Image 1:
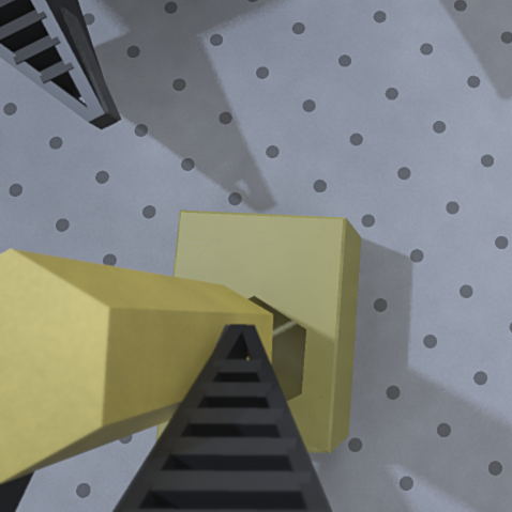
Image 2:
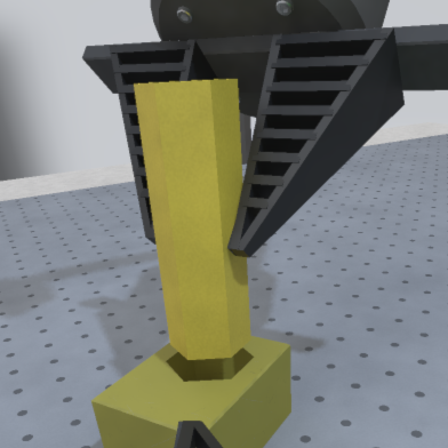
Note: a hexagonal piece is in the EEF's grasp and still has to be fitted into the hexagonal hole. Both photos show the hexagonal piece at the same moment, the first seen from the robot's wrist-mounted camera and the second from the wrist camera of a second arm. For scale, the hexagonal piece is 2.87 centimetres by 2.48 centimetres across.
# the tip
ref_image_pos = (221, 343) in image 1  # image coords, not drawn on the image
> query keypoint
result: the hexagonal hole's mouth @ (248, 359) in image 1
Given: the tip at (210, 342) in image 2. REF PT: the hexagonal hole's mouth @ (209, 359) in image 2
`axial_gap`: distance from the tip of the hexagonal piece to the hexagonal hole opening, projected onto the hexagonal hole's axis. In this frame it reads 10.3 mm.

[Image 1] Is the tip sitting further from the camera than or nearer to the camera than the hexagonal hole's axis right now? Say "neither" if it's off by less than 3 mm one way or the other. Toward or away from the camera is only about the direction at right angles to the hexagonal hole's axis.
further

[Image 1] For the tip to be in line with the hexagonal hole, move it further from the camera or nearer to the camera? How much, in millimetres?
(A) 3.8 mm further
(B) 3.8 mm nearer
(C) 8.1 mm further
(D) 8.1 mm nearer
B
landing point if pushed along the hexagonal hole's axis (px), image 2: (213, 366)

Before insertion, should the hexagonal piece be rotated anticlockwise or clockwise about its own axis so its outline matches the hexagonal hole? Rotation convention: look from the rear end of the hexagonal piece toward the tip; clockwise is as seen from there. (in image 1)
clockwise

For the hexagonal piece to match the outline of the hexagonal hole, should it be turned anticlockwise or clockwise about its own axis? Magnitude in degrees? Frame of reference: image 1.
clockwise, 2°

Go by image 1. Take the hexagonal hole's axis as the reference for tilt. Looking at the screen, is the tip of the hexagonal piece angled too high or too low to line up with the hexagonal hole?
Too high

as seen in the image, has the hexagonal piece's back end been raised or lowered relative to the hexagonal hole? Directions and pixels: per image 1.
it's been lowered.

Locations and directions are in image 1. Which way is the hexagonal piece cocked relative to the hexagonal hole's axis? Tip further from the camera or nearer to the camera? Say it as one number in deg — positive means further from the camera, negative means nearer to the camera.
1
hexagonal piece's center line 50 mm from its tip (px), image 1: (123, 353)
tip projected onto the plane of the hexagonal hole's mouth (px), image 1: (234, 343)
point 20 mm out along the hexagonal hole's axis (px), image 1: (223, 360)
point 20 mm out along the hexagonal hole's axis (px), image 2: (204, 310)

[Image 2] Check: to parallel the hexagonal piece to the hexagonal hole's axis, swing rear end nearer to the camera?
yes

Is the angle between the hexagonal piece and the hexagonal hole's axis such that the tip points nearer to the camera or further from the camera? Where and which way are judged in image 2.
nearer

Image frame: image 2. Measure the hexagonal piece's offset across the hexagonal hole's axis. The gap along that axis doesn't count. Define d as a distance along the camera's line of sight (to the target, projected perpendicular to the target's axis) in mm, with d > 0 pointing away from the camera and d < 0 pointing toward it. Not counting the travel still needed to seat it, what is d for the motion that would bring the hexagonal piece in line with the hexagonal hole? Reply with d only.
5.6

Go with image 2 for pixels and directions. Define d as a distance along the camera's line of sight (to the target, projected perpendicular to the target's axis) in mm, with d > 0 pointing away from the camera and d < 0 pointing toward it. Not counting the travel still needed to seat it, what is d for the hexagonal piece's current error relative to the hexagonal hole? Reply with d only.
-5.6
